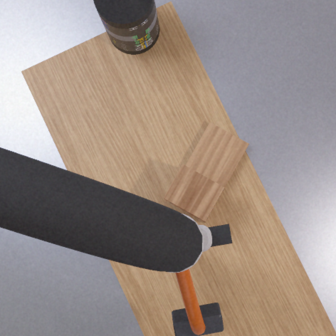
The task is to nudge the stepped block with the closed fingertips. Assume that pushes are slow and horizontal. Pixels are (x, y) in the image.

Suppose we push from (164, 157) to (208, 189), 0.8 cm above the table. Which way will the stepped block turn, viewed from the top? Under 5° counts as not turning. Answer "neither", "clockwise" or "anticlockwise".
clockwise
